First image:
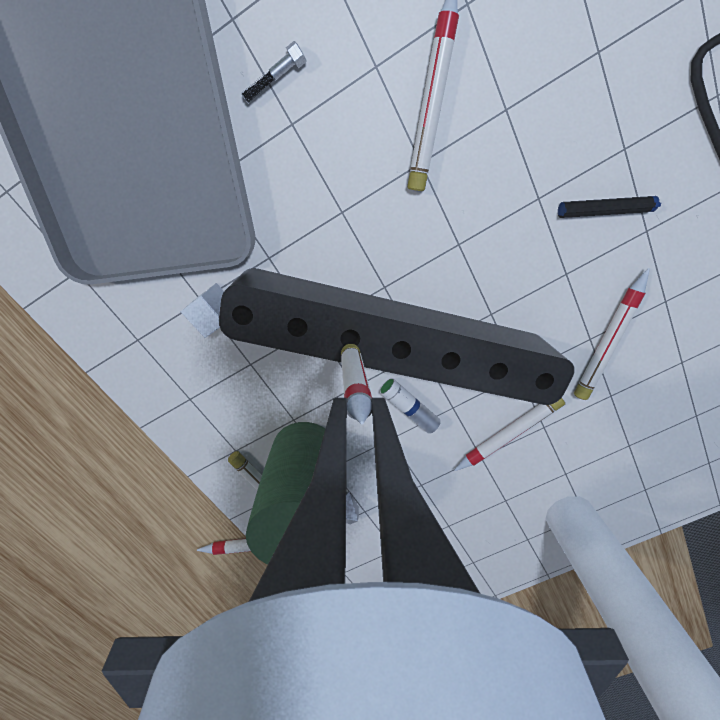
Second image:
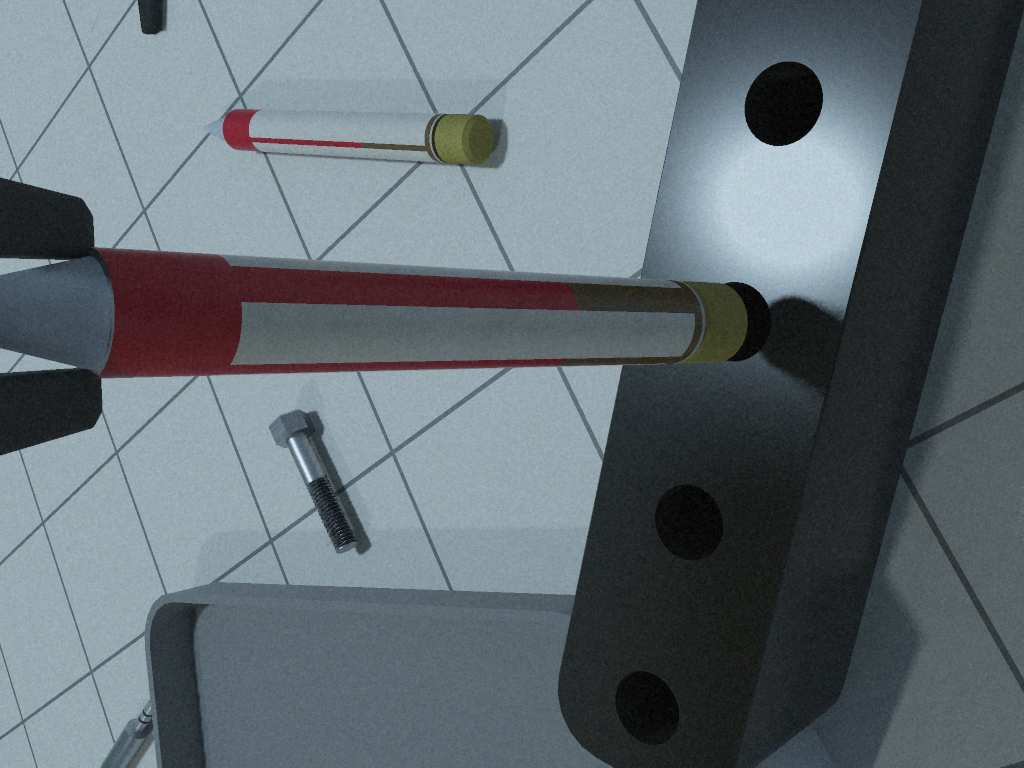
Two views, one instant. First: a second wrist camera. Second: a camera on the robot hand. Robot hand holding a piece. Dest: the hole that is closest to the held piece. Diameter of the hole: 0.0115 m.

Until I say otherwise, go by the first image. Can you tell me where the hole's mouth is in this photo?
(350, 338)
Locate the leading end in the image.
(350, 352)
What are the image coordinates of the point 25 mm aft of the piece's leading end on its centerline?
(352, 364)
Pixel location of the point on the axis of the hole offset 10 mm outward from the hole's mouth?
(350, 345)
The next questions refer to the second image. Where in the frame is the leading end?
(718, 322)
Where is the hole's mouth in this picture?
(733, 321)
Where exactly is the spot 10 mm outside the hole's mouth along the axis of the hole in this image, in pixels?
(700, 322)
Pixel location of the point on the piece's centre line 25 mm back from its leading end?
(588, 320)
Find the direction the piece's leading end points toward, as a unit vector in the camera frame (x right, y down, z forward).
[0.74, -0.03, 0.67]
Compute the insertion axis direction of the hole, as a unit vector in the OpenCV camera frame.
[0.61, -0.05, 0.79]
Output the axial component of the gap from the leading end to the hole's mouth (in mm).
11.8
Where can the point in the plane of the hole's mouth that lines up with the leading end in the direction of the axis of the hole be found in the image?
(757, 322)
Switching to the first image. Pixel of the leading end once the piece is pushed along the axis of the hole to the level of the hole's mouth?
(350, 344)
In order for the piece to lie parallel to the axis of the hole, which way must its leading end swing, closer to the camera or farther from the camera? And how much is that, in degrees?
9.8° closer
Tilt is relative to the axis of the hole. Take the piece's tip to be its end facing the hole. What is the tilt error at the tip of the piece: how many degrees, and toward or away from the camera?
9.8° away from the camera
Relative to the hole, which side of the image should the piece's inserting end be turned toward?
Right
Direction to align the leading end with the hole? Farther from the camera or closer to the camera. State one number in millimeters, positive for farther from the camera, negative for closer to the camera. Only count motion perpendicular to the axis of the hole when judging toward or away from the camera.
-3.6
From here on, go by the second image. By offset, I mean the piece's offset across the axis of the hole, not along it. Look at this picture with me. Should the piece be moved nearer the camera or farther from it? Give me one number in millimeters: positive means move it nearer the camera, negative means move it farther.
-3.6 mm
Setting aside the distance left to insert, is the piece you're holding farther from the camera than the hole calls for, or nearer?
Nearer
